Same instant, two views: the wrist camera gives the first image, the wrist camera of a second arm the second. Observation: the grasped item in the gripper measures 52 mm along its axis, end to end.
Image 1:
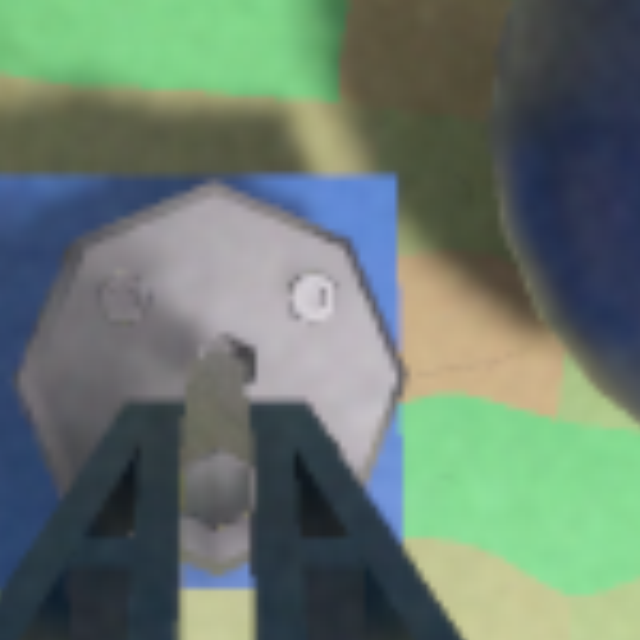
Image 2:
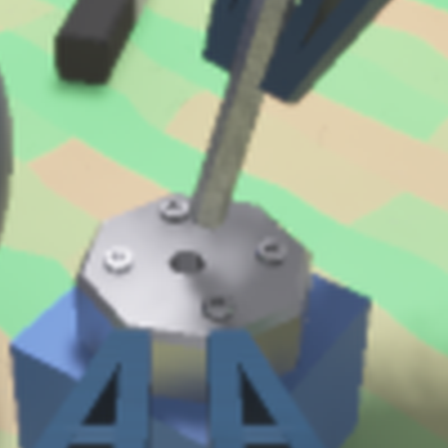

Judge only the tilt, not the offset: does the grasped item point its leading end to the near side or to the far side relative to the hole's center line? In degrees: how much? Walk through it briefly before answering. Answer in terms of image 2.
If it were straight, the grasped item would be seen about 51° from end-on
It's seen about 56° from end-on
Its tail end leans 56 - 51 = 5° to the far side, so its leading end points to the near side
=> 5° to the near side

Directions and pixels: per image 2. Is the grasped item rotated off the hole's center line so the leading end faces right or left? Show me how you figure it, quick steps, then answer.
Leading end at (205, 219)
30 mm back along its center line: (254, 62)
If it were straight, that would be at (208, 64)
The difference has a component of 46.5 px right
At about 6.62 px/mm, that's 46.5 / 6.62 = 7.0 mm
Its tail end leans asin(7.0 / 30) = 13° that way, so its leading end points left
=> left

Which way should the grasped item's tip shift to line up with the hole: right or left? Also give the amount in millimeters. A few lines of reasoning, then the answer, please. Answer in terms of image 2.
Leading end at (205, 219), hole at (186, 262)
Gap along the axis ≈ 9.4 mm
Pushed straight in, it lands at (204, 263)
Its miss has a component of 17.9 px right
Scale that way ≈ 5.96 px/mm
Offset = 17.9 / 5.96 = 3.0 mm
=> 3.0 mm left

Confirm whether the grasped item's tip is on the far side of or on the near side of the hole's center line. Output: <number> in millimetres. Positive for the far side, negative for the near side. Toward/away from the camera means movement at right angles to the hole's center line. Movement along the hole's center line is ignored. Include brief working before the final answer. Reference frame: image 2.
Leading end at (205, 219), hole at (186, 262)
Gap along the axis ≈ 9.4 mm
Pushed straight in, it lands at (204, 263)
Its miss has a component of 0.2 px to the near side
Scale that way ≈ 3.88 px/mm
Offset = 0.2 / 3.88 = 0.1 mm
=> -0.1

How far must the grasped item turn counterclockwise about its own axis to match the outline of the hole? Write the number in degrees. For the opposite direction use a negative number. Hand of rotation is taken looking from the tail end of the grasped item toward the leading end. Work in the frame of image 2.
0
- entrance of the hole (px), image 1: (226, 364)
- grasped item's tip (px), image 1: (216, 378)
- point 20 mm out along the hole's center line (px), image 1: (261, 357)
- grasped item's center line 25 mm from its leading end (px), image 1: (216, 423)
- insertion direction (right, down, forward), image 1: [-0.16, 0.13, 0.98]
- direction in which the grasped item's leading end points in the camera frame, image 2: [-0.24, 0.81, 0.53]
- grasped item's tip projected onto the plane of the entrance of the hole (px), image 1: (202, 380)

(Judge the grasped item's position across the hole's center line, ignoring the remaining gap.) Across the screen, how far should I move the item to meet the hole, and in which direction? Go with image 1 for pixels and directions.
2.5 mm to the right

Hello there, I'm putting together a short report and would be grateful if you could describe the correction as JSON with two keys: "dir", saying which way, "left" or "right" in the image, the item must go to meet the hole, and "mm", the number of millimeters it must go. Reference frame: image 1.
{"dir": "right", "mm": 2.5}
